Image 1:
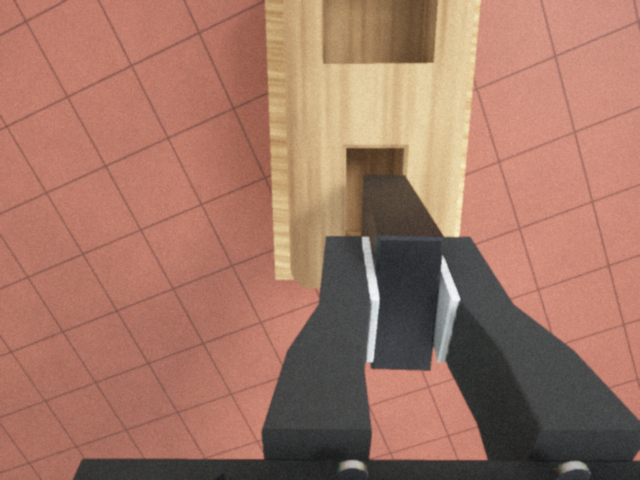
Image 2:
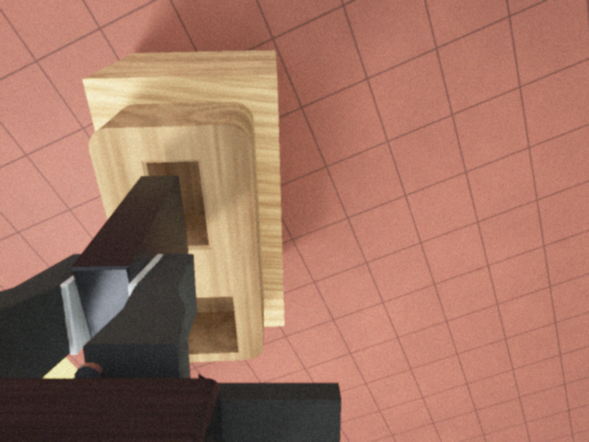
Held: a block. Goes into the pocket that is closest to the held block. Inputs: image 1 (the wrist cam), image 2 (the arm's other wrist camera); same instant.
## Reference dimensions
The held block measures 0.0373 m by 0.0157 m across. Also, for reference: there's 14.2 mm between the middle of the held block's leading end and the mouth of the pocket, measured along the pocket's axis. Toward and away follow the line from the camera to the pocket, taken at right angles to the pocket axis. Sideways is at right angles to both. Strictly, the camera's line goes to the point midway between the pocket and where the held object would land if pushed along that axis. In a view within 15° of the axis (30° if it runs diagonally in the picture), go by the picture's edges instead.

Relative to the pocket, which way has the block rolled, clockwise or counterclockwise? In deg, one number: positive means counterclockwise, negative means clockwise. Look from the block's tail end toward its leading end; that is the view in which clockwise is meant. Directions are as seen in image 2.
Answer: -1
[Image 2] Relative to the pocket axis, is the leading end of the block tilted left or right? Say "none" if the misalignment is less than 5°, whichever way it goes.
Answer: none
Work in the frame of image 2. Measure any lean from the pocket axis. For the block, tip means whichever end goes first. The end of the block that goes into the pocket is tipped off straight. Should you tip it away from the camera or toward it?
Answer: toward
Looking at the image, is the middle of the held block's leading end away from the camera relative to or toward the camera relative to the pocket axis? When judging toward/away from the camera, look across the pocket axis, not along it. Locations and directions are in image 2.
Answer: toward
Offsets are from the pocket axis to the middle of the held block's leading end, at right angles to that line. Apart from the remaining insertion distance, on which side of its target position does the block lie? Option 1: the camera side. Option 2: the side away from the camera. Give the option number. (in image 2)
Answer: 1
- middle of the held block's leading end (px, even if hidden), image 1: (381,221)
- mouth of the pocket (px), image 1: (373,203)
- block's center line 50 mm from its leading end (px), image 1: (396,274)
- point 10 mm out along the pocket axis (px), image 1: (375,208)
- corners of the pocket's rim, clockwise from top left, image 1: (346,148), (404,148), (399,254), (345,253)
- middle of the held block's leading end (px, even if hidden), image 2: (166,214)
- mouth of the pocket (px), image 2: (178,207)
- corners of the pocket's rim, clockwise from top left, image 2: (145,164), (197,162), (208,247), (161,248)
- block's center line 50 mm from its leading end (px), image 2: (133,281)
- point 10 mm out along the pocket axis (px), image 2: (174,218)
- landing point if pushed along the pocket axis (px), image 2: (172,200)
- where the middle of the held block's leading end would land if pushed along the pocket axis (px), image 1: (378,212)
